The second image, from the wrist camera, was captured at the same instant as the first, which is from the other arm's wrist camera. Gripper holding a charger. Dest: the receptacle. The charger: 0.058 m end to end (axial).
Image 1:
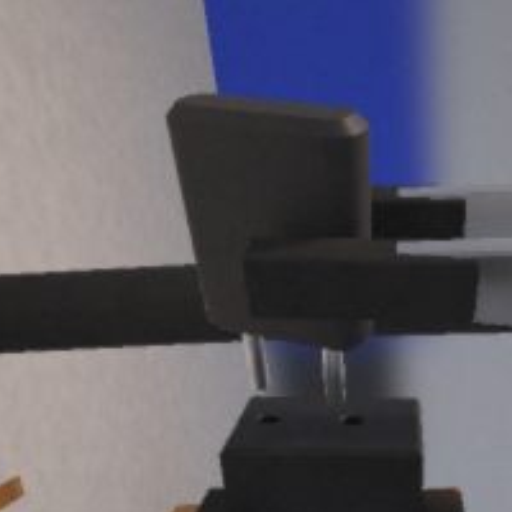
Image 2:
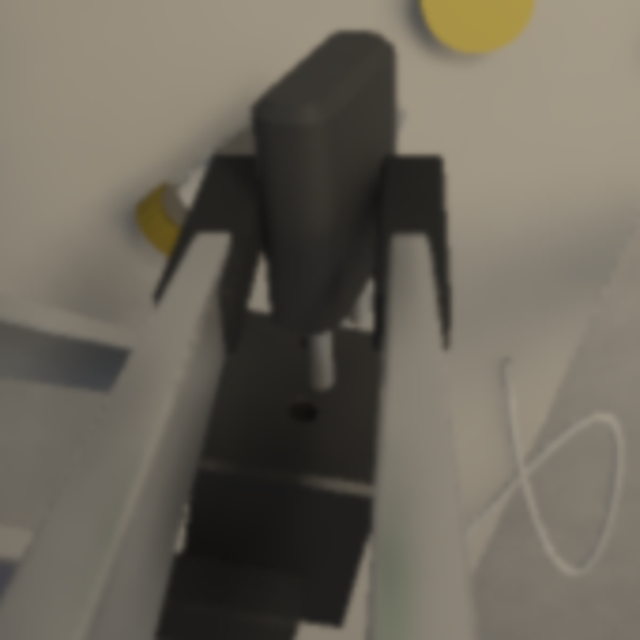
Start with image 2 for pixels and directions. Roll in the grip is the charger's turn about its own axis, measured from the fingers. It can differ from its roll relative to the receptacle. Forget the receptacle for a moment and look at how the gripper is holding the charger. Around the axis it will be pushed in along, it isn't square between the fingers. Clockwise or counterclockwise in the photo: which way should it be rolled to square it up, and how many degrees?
counterclockwise, 18.1 degrees
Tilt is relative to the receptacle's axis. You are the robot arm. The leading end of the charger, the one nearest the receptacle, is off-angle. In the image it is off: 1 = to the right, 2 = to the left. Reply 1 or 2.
1
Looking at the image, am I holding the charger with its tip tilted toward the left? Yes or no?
No
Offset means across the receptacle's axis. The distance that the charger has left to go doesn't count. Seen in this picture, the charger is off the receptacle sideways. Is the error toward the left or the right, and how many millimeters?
Toward the right, 5 mm
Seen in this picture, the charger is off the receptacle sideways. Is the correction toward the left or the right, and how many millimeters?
Toward the left, 5 mm
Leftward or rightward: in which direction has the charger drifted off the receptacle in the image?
Rightward
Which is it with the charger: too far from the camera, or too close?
Too far from the camera, 4 mm.
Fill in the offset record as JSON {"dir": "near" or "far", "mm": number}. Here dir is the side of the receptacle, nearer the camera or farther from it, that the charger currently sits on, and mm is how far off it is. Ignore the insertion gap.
{"dir": "far", "mm": 4}
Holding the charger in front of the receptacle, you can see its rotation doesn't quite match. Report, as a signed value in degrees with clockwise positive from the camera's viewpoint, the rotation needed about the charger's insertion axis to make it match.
-18.1 degrees
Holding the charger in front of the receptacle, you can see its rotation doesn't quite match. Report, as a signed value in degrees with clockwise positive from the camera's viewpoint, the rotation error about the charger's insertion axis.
+18.1 degrees
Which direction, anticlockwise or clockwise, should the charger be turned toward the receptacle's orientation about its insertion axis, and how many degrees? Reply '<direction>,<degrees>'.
anticlockwise,18.1
